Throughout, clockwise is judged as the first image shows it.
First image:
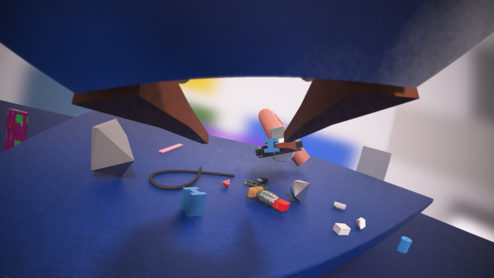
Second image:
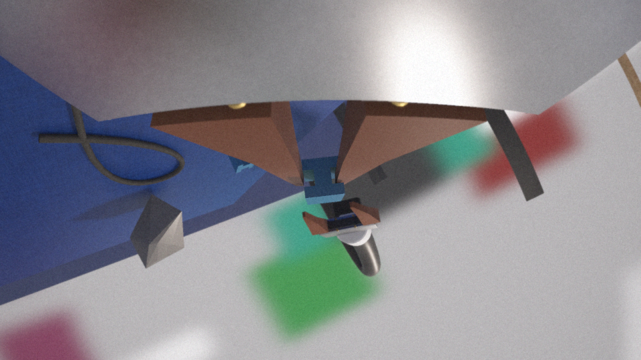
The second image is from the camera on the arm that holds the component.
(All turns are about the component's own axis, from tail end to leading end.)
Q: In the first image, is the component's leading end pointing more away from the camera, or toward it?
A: toward
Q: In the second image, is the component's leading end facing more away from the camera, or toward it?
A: away
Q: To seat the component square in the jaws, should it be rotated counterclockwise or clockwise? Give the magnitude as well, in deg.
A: 5.7° counterclockwise
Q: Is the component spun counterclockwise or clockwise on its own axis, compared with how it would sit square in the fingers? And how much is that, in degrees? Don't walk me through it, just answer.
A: 5.7° clockwise
